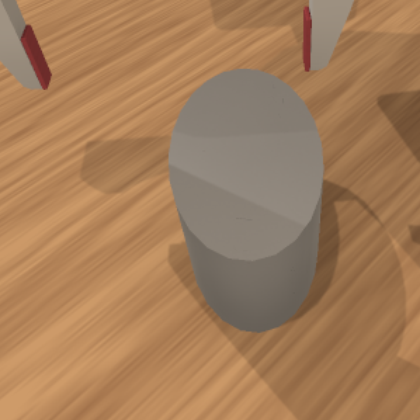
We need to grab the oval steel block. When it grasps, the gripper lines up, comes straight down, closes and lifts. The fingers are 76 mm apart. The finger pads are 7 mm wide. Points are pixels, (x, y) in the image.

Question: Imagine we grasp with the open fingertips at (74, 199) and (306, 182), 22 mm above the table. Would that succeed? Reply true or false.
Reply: false
